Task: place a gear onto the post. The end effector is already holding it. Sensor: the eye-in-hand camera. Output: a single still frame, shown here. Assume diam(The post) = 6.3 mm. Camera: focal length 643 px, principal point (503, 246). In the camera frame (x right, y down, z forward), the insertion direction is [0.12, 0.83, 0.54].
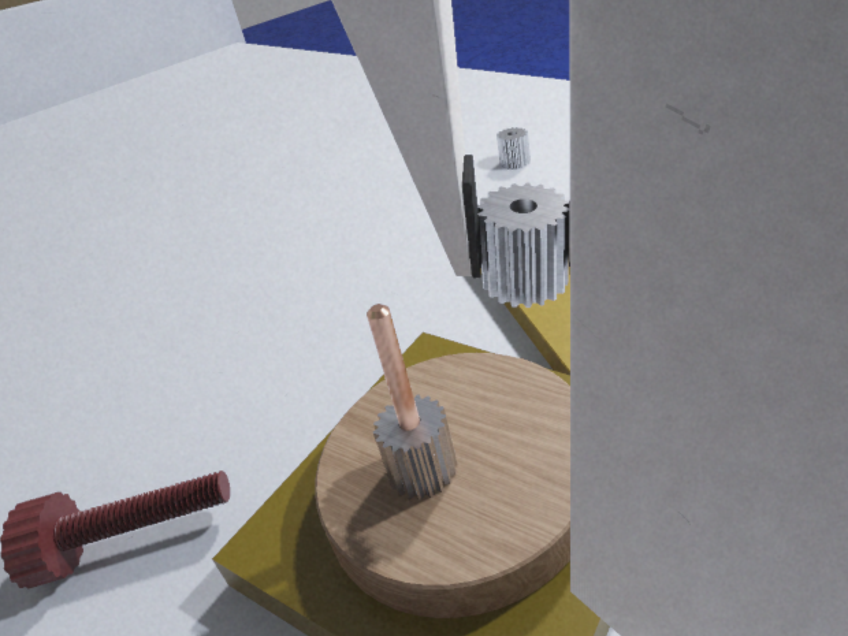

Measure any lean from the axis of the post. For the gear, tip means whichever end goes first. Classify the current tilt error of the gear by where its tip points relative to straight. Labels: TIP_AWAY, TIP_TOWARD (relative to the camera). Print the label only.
TIP_AWAY

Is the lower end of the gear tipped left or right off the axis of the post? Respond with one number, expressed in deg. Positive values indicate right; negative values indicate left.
-4

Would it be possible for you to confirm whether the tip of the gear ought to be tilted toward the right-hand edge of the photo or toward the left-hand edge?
It ought to be tilted toward the right-hand edge.

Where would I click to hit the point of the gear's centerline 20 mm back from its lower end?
(523, 214)

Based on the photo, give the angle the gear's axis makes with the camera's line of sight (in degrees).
52°

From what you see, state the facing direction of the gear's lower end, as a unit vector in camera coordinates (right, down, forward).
[0.04, 0.81, 0.58]

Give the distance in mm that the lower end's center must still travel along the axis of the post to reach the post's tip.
3.7 mm

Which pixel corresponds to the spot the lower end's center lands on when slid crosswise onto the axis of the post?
(373, 296)

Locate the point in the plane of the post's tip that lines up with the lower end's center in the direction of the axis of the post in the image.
(526, 291)
